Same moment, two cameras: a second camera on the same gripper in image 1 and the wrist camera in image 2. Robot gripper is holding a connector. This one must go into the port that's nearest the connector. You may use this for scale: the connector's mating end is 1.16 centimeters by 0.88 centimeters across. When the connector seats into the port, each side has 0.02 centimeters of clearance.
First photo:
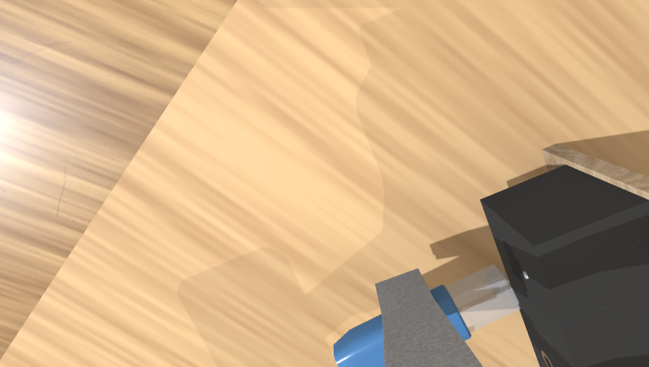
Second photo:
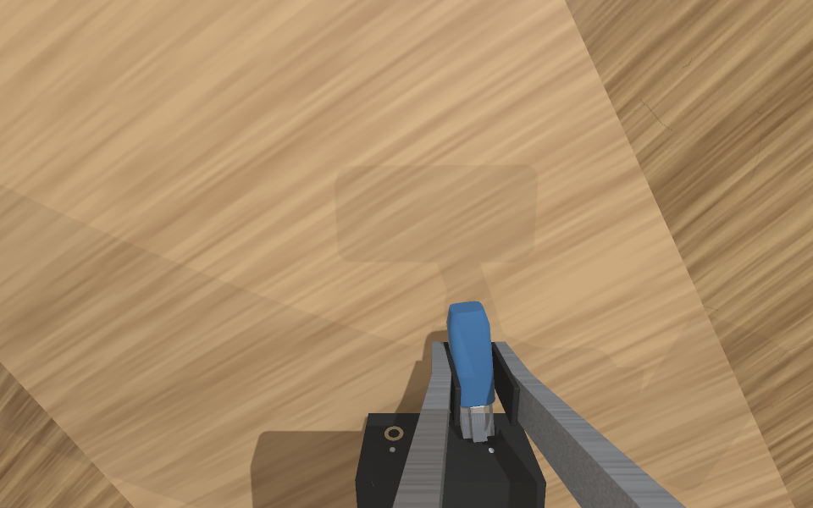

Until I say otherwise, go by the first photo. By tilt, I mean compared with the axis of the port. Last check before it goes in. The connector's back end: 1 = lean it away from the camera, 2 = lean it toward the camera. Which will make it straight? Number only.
2
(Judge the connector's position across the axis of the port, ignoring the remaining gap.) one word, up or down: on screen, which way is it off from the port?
down
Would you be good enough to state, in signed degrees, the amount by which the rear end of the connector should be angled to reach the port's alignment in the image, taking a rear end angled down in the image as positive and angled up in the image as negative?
-4°
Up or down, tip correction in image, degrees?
Down 4°
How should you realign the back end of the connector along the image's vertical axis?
Tilt it up
